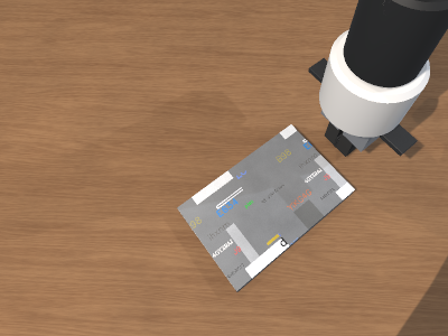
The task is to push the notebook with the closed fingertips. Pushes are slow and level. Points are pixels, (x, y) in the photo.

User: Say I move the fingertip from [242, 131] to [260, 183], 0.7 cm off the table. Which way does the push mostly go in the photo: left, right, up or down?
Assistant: down

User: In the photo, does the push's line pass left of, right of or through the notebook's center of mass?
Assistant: Through it

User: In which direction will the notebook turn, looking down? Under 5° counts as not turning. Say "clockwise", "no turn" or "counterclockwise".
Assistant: no turn
